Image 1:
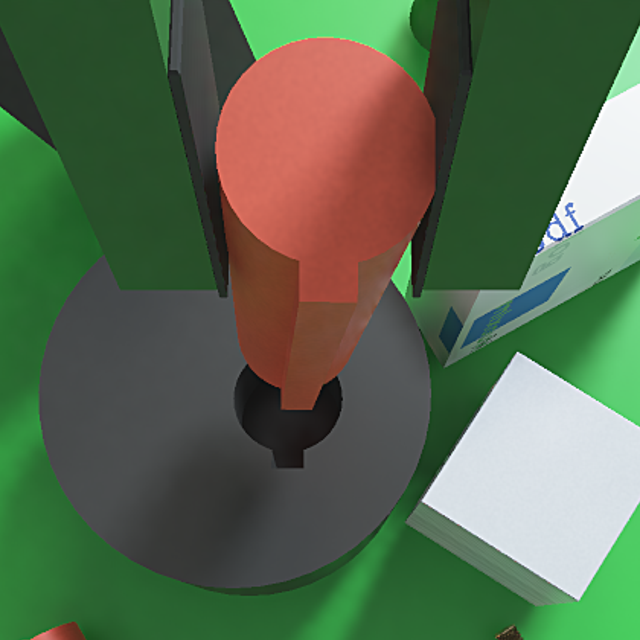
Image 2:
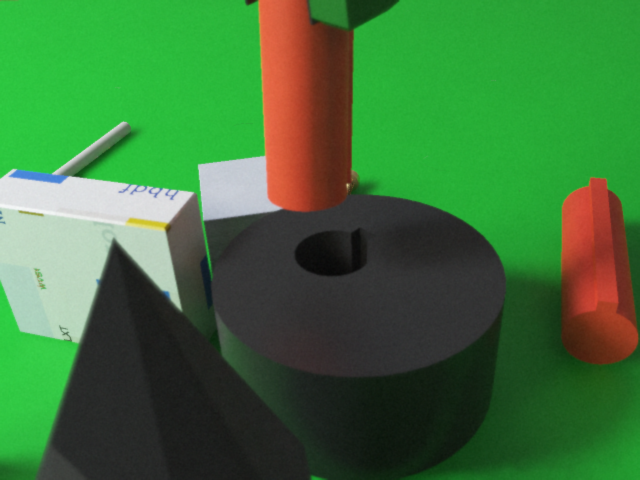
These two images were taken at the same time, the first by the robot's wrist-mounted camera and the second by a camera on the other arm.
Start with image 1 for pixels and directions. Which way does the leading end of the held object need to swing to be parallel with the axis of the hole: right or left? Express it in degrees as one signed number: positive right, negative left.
3
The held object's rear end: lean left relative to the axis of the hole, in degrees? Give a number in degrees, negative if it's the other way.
-3
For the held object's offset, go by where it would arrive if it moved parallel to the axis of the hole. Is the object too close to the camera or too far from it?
Too far
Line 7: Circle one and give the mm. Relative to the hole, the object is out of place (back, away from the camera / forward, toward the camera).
Back, away from the camera, 6.1 mm
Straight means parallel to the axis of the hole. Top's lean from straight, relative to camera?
7° toward the camera.
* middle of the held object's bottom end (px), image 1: (296, 331)
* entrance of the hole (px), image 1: (288, 398)
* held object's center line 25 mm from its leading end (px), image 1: (303, 291)
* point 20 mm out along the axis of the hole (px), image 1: (283, 368)
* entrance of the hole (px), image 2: (333, 252)
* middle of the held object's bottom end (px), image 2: (307, 194)
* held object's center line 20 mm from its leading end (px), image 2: (306, 122)
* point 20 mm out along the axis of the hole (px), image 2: (330, 193)
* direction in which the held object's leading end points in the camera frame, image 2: [0.01, 0.89, 0.46]
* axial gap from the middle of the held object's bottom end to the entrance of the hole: 21.6 mm
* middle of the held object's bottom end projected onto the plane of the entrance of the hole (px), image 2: (311, 258)
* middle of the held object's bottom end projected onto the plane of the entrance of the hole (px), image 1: (299, 368)
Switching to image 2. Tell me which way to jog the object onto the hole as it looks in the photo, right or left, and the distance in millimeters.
Right, 6.3 millimeters
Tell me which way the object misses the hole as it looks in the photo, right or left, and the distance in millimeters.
Left, 6.3 millimeters
